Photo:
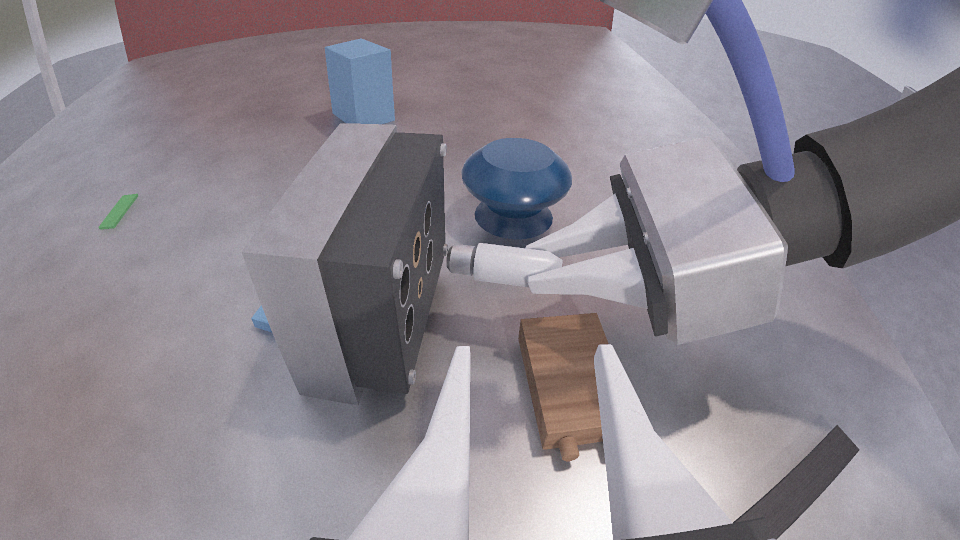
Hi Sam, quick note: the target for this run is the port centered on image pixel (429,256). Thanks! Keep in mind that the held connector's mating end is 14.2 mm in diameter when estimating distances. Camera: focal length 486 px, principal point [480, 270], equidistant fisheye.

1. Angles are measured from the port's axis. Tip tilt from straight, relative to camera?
5° away from the camera.
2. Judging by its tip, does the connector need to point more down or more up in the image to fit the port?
down
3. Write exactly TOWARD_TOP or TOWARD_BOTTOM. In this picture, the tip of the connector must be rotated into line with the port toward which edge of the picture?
TOWARD_BOTTOM
